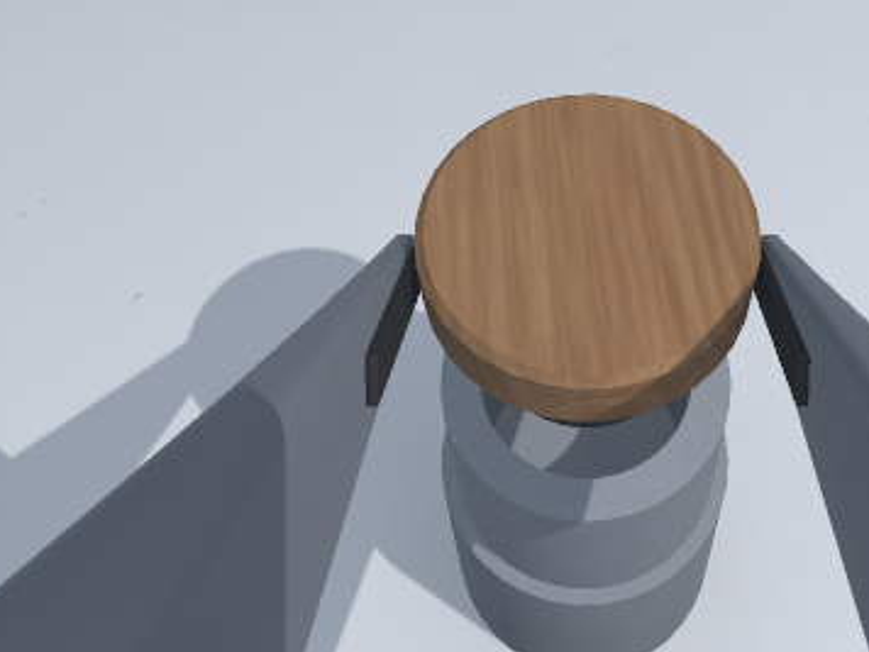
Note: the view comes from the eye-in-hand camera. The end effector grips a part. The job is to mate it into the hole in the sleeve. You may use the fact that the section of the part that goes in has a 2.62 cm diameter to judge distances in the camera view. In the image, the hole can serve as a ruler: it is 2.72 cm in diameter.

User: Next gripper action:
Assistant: It's lined up and straight, so guide it straight in.
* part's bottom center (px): (586, 334)
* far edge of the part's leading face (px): (587, 250)
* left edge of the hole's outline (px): (480, 372)
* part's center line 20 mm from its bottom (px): (587, 243)
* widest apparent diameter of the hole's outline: 211 px
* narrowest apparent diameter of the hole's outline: 196 px
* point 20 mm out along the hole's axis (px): (586, 292)
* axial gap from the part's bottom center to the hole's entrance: 11 mm
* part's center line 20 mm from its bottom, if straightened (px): (587, 243)
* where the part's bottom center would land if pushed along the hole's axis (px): (585, 375)
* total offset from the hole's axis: 0 mm
